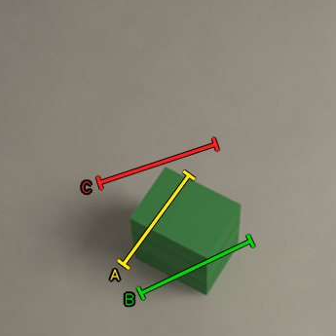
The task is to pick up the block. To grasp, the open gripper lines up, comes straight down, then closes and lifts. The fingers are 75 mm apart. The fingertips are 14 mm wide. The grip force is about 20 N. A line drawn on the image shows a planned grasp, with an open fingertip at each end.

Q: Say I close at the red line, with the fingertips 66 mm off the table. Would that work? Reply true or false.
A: false
